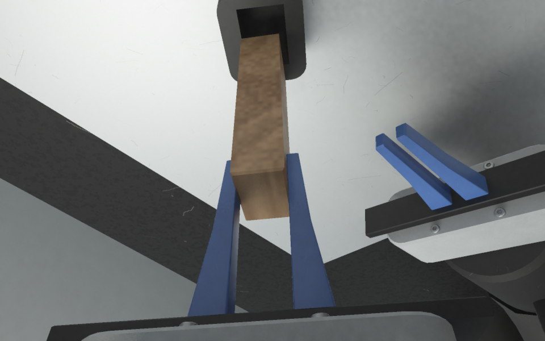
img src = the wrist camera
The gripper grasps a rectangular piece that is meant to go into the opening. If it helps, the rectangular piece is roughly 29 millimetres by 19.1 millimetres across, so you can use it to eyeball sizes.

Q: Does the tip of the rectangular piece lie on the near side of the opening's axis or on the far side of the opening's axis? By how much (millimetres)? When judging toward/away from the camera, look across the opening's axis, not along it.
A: 13 mm to the far side
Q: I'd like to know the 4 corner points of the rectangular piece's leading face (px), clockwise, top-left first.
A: [243, 39], [277, 34], [284, 80], [252, 84]
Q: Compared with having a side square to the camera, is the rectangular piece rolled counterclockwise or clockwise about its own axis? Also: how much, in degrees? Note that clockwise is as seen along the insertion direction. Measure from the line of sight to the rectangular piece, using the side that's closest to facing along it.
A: 9° counterclockwise
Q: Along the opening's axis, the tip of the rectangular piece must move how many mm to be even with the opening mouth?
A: 0 mm
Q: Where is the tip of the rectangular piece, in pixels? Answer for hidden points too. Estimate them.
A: [264, 60]
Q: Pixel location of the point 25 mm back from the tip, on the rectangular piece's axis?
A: [264, 89]
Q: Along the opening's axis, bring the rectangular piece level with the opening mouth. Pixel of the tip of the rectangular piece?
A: [264, 60]
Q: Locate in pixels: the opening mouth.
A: [264, 38]
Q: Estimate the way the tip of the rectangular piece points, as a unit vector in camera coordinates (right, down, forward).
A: [-0.01, -0.74, 0.67]
